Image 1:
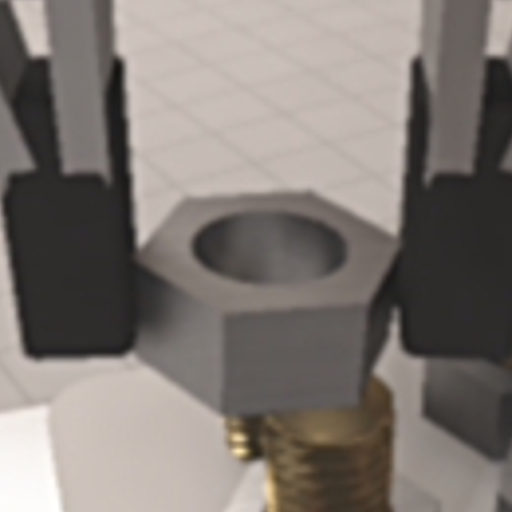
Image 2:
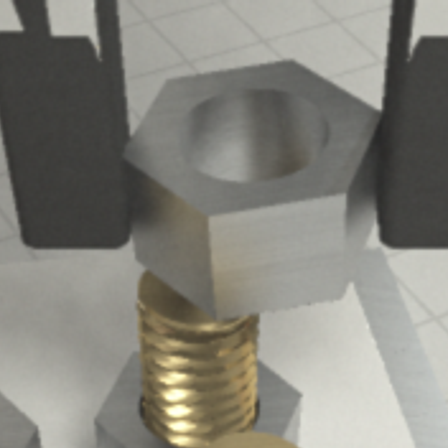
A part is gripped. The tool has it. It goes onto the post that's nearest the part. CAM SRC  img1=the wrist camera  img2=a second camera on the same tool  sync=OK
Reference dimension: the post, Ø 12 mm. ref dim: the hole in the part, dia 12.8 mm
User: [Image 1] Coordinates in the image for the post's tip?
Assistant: (328, 397)

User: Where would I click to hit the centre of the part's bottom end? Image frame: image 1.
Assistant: (265, 347)

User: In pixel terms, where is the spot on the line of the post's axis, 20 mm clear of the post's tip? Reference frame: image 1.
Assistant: (328, 200)

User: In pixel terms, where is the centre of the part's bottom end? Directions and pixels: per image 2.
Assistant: (257, 242)

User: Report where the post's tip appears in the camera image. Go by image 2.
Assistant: (198, 286)

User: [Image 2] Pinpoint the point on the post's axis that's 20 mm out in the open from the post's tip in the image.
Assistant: (195, 68)

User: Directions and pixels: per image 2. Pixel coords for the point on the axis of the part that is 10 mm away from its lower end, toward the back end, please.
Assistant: (252, 136)

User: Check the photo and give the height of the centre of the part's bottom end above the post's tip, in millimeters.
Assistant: 5.2 mm

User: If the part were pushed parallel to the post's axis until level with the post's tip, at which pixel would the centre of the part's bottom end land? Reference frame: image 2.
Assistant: (255, 291)

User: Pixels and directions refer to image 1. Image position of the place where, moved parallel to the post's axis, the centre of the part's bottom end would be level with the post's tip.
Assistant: (266, 394)

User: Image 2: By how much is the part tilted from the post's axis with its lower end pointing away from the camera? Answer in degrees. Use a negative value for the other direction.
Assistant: 1.4

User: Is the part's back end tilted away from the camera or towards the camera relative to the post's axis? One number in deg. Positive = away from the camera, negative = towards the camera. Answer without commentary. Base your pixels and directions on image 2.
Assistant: -1.4

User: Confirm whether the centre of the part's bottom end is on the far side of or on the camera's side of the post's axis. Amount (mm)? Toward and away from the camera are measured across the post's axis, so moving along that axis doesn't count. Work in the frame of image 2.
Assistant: Camera's side, 0.6 mm

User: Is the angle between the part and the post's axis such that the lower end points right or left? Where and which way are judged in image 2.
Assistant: Right

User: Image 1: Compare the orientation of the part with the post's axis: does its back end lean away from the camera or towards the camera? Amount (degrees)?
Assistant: Away, 1.4°

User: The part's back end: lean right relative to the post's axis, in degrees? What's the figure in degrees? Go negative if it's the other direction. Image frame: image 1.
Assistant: 4.0

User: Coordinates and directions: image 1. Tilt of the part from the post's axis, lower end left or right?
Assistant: Left
